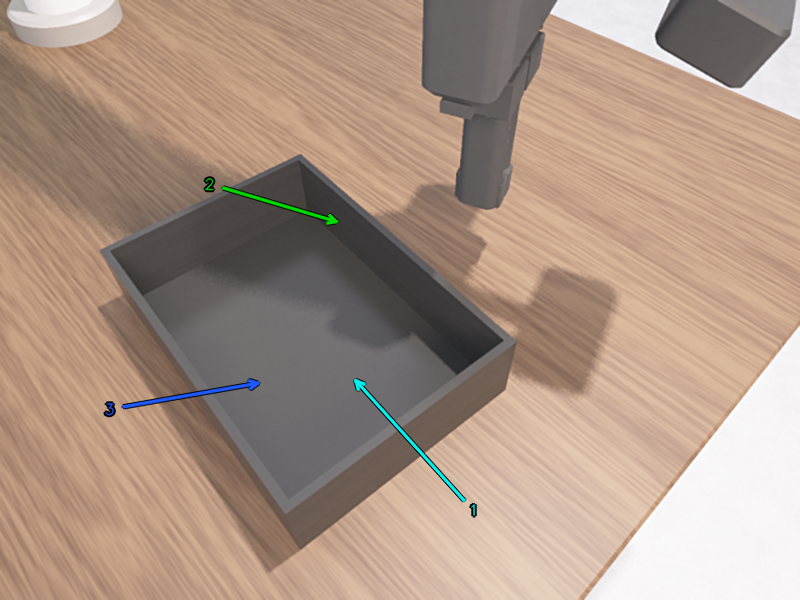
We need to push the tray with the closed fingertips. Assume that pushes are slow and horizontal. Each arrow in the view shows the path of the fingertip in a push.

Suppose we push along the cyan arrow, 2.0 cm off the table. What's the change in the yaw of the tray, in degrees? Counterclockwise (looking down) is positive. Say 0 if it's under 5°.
0

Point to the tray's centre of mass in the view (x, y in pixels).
(302, 328)
